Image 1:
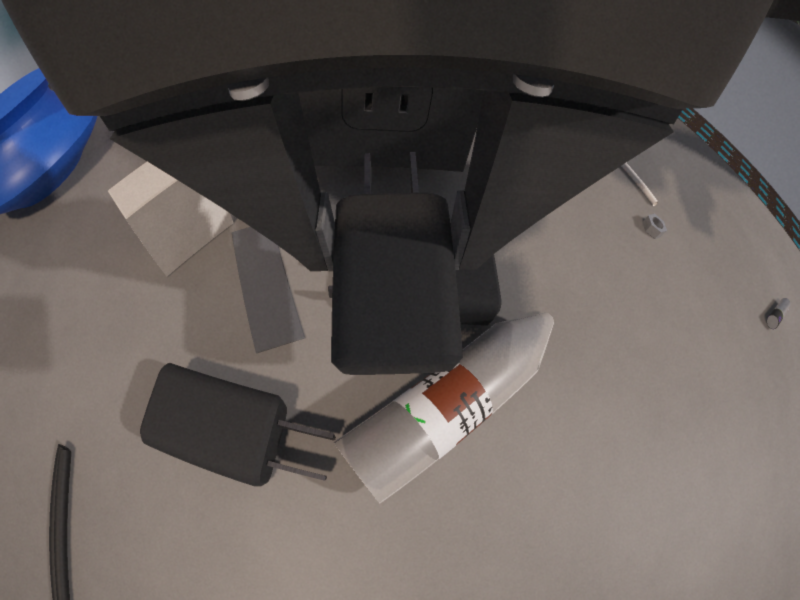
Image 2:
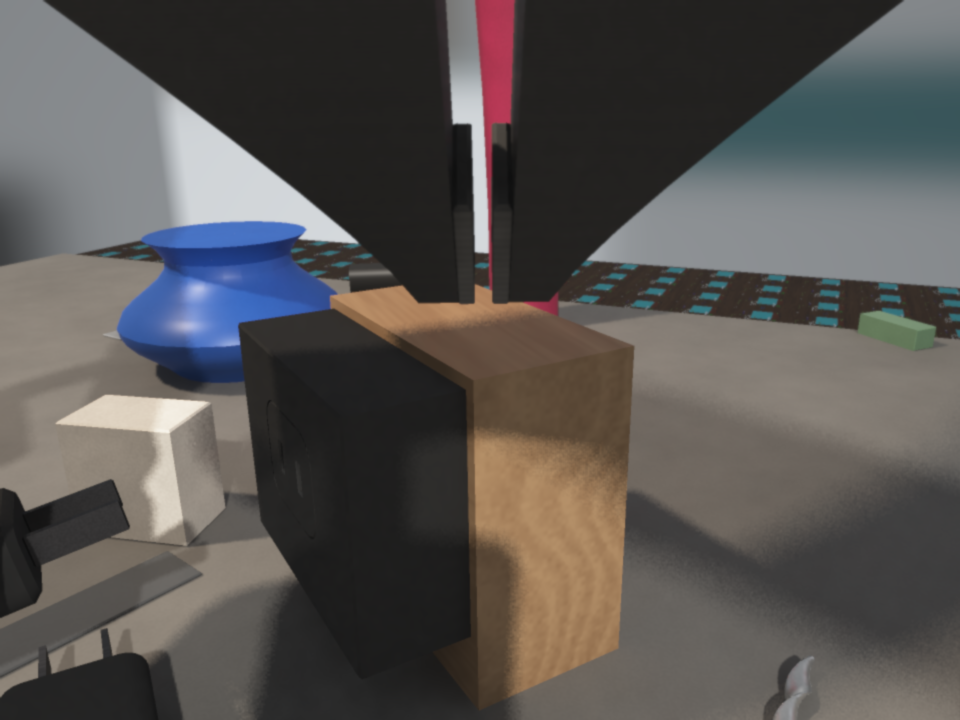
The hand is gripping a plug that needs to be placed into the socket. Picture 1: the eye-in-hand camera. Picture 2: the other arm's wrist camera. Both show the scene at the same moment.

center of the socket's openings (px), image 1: (386, 102)
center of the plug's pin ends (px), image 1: (390, 158)
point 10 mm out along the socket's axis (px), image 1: (387, 117)
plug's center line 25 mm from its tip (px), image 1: (392, 233)
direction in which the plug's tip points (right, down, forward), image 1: [-0.03, -0.94, 0.33]
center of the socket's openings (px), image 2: (289, 467)
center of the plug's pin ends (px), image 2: (121, 502)
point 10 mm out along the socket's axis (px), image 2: (245, 478)
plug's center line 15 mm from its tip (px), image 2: (41, 533)
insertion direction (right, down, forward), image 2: [0.86, -0.17, 0.48]
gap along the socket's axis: 35 mm
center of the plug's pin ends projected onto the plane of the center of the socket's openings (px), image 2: (289, 462)
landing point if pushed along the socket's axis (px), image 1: (387, 99)
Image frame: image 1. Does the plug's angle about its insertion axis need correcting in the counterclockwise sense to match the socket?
No.
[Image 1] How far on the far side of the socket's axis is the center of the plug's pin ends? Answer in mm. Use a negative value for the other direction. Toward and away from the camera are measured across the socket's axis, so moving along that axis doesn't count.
-1
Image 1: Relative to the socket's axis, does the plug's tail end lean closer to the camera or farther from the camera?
farther
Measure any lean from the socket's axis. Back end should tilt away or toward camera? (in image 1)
toward
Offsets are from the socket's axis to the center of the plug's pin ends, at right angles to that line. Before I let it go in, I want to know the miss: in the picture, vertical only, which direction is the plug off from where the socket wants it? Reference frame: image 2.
Up
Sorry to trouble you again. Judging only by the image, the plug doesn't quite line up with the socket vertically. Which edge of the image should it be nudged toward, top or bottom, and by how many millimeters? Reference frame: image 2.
Bottom, 1 mm
